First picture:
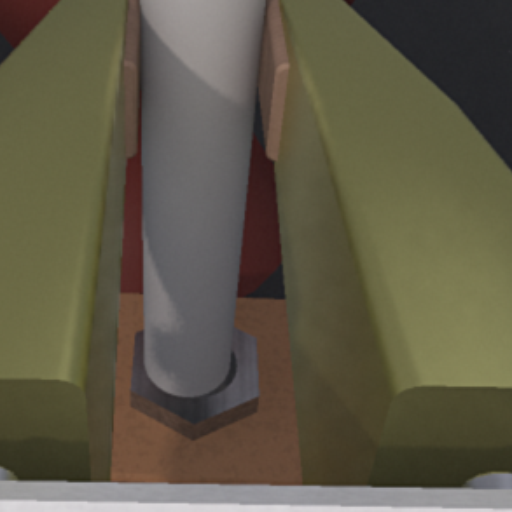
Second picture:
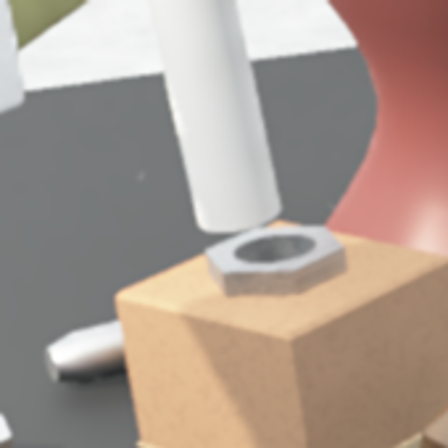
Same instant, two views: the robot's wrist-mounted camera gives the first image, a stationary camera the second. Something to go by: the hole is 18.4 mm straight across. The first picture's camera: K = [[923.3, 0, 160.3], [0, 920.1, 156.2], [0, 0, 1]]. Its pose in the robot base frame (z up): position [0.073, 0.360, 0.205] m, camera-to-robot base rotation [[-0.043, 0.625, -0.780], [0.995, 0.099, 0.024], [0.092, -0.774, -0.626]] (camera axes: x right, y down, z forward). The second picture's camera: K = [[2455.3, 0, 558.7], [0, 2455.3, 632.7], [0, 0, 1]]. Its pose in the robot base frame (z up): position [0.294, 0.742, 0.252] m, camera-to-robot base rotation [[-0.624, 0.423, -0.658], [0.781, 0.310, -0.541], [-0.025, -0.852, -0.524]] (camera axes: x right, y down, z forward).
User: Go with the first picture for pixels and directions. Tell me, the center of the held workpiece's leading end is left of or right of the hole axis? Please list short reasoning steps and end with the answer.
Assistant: Leading end at (187, 359), hole at (195, 363)
Gap along the axis ≈ 9.5 mm
Pushed straight in, it lands at (185, 388)
Its miss has a component of 8.2 px left
Scale that way ≈ 4.62 px/mm
Offset = 8.2 / 4.62 = 1.8 mm
Answer: left
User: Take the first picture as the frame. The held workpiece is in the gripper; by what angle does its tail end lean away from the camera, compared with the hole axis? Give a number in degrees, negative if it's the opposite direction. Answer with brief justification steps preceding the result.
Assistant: Leading end at (187, 359)
50 mm back along its center line: (194, 189)
If it were straight, that would be at (196, 175)
The difference has a component of 14.0 px toward the camera
At about 3.75 px/mm, that's 14.0 / 3.75 = 3.7 mm
Its tail end leans asin(3.7 / 50) = 4° that way, so its leading end points away from the camera
Answer: -4
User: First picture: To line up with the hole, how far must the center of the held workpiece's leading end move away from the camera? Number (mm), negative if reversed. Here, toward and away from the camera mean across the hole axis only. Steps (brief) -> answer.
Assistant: The first picture: leading end at (187, 359), hole at (195, 363)
The second picture: leading end at (239, 215), hole at (274, 248)
Let g be the gap along the axis, d the offset away from the first picture's camera, and s the offset to the right in the first picture
s ≈ -1.8 mm
In the first picture it looks 0.6 mm out along the axis: 0.63 g + 0.78 d + 0.01 s = 0.6
In the second picture it looks 8.0 mm out along the axis: 0.95 g + 0.21 d - 0.25 s = 8.0
Solving: g = 9.5 mm, d = -6.8 mm
Answer: 6.8
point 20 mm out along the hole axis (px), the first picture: (198, 301)
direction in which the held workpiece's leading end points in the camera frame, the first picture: [-0.01, 0.73, 0.68]
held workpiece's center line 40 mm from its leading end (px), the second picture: (200, 35)
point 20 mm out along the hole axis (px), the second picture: (261, 160)
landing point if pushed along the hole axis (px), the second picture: (246, 257)
